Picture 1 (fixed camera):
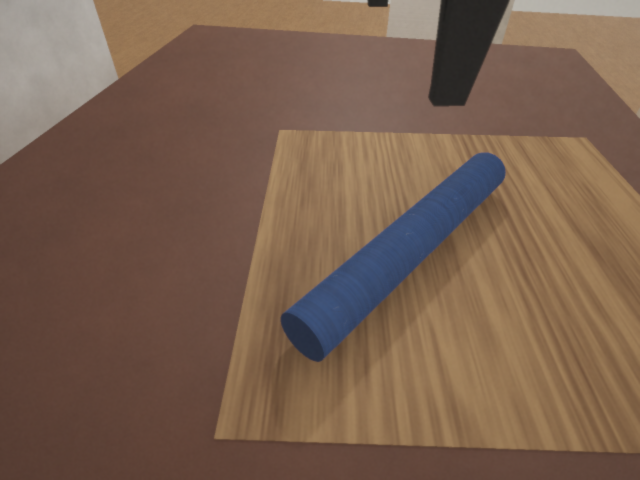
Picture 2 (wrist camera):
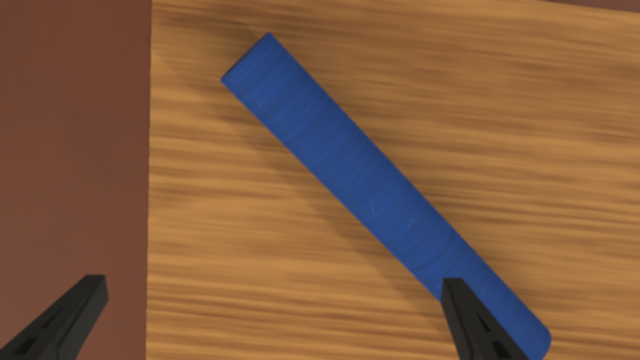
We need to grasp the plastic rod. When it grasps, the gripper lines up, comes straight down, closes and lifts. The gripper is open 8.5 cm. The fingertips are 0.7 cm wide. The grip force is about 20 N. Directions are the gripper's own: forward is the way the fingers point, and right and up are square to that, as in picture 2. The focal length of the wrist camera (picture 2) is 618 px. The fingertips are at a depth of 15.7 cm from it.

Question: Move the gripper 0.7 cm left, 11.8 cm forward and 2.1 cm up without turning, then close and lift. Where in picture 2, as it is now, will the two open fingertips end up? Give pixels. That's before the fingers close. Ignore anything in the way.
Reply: (174, 95) and (376, 97)

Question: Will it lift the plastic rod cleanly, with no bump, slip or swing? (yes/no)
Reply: no

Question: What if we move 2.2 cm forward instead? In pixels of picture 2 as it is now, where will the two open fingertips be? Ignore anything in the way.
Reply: (131, 247) and (427, 250)

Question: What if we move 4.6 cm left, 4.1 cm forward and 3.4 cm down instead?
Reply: (21, 310) and (275, 312)

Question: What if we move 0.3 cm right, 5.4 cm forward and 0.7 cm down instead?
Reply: (170, 221) and (420, 223)

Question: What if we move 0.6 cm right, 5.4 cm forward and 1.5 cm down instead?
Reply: (179, 243) and (426, 246)

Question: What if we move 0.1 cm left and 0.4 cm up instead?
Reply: (99, 272) and (437, 275)

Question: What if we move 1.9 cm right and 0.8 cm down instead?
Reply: (186, 315) and (513, 318)

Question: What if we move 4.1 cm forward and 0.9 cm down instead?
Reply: (152, 244) and (416, 247)
